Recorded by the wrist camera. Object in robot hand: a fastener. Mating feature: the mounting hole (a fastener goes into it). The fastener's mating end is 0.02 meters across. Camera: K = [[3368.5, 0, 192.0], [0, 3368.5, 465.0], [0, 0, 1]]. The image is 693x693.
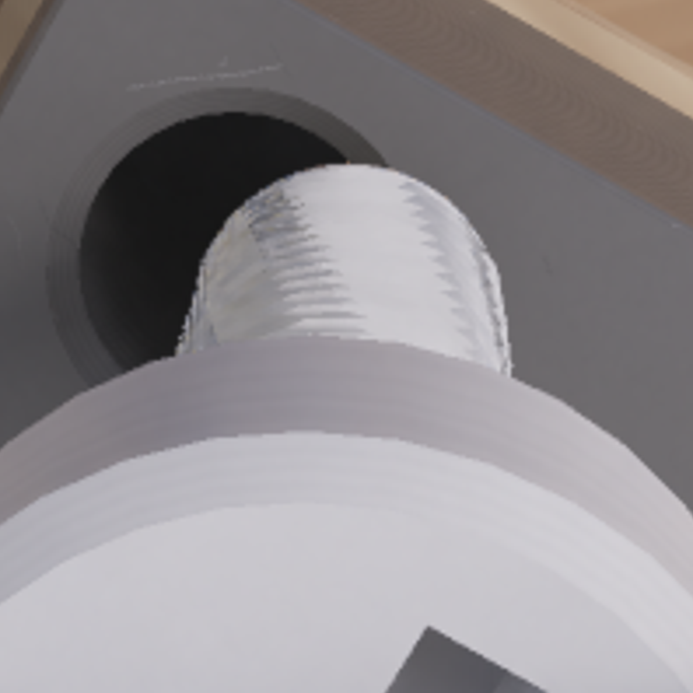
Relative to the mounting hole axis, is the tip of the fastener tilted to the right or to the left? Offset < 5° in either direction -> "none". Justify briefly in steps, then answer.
Tip at (348, 309)
50 mm back along its center line: (332, 547)
If it were straight, that would be at (362, 551)
The difference has a component of 30.9 px to the left
At about 20.02 px/mm, that's 30.9 / 20.02 = 1.5 mm
Its tail end leans asin(1.5 / 50) = 2° that way, so its tip points to the right
Answer: none

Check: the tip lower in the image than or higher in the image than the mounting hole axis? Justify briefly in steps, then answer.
Tip at (348, 309), mounting hole at (234, 273)
Gap along the axis ≈ 4.5 mm
Pushed straight in, it lands at (347, 292)
Its miss has a component of 18.1 px toward the bottom of the picture
Scale that way ≈ 14.88 px/mm
Offset = 18.1 / 14.88 = 1.2 mm
Answer: lower

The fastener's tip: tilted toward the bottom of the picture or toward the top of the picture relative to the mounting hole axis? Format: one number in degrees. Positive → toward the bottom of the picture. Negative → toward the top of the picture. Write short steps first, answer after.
Tip at (348, 309)
50 mm back along its center line: (332, 547)
If it were straight, that would be at (362, 551)
The difference has a component of 3.4 px toward the top of the picture
At about 19.02 px/mm, that's 3.4 / 19.02 = 0.2 mm
Its tail end leans asin(0.2 / 50) = 0° that way
Answer: 0
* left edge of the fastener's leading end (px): (207, 307)
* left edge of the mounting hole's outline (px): (76, 272)
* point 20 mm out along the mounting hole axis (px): (228, 351)
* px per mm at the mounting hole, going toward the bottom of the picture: 14.9
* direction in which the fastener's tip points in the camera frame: [0.06, -0.28, 0.96]
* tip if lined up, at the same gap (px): (233, 289)
